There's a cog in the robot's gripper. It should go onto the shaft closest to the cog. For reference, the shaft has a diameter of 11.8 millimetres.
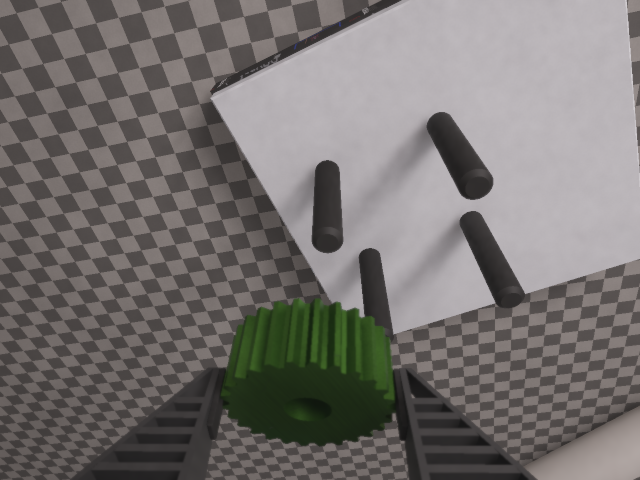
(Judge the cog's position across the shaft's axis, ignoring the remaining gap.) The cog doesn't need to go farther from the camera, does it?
No, it doesn't.
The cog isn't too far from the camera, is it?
Yes, it is.
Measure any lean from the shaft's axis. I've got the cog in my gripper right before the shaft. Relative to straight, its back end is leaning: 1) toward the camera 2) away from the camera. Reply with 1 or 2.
2
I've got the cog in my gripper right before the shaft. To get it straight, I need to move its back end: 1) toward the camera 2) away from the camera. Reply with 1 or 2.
1
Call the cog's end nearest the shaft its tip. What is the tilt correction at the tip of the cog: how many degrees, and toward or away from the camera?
9° away from the camera
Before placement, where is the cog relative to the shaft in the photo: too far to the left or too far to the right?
It's too far to the left.
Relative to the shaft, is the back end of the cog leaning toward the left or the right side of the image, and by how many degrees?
Toward the left side, 2 degrees
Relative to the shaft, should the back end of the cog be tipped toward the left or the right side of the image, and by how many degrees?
Toward the right side, 2 degrees
